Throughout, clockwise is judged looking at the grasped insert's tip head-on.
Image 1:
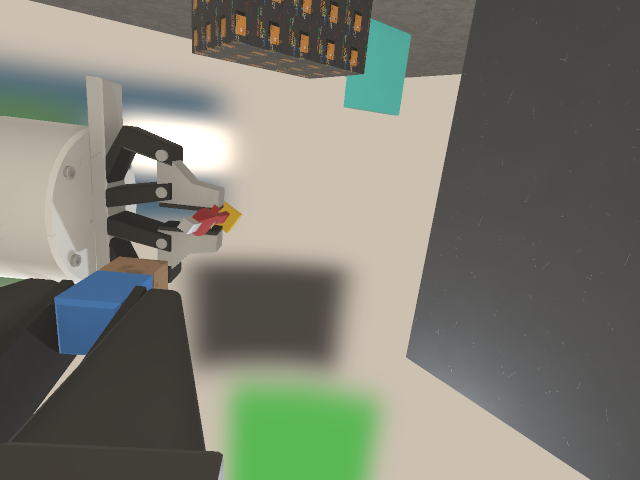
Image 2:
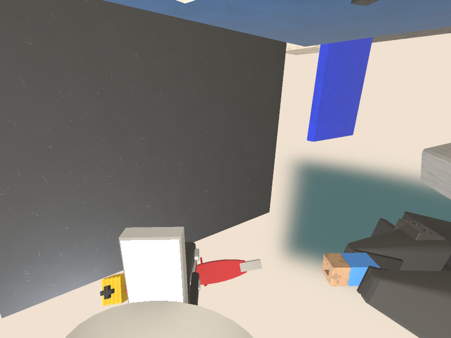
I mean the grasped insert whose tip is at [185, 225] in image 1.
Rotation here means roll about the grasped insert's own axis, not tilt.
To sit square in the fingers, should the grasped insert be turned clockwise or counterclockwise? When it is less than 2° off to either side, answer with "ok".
Counterclockwise
